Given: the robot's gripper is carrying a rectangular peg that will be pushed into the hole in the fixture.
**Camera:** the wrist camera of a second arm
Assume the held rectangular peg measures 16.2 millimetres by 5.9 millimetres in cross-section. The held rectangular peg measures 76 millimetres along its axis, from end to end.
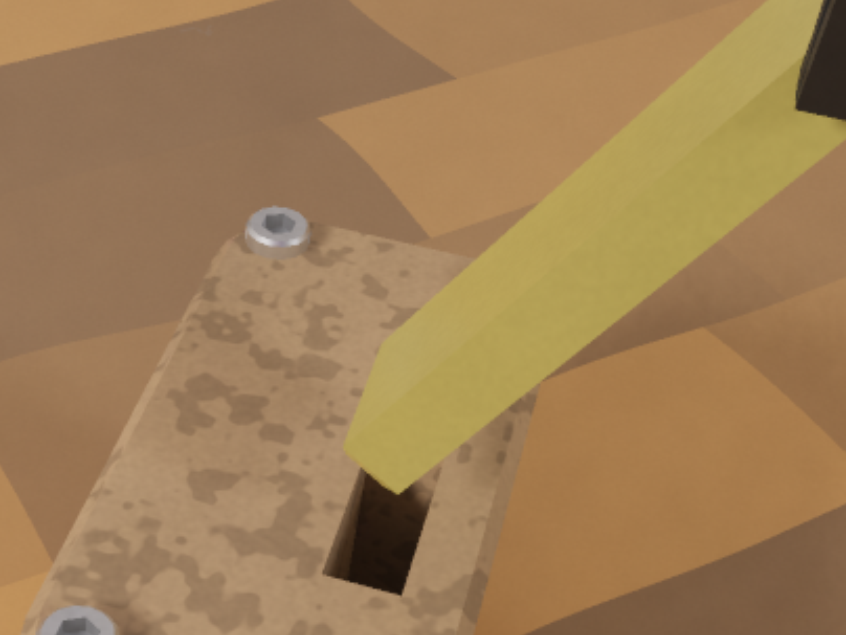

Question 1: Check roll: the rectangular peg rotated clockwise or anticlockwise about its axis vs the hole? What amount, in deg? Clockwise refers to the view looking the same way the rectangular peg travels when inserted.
Clockwise, 1 deg

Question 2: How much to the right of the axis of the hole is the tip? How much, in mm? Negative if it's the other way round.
-1.6

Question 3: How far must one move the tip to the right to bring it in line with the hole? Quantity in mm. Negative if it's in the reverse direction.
1.6

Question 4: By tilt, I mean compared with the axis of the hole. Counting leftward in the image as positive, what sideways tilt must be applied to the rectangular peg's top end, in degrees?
34°

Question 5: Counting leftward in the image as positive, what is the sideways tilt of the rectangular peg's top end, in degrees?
-34°

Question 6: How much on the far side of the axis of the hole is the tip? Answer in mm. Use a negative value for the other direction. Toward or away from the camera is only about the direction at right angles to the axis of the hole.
3.4

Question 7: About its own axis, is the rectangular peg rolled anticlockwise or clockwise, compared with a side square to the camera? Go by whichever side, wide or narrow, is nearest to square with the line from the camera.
Anticlockwise
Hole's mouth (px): [385, 513]
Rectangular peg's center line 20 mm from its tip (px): [559, 272]
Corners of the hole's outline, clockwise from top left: [371, 437], [445, 456], [401, 596], [321, 574]
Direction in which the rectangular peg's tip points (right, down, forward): [-0.60, 0.52, 0.61]
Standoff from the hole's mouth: 7.0 mm
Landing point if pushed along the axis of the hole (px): [371, 481]
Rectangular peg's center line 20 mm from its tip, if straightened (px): [416, 223]
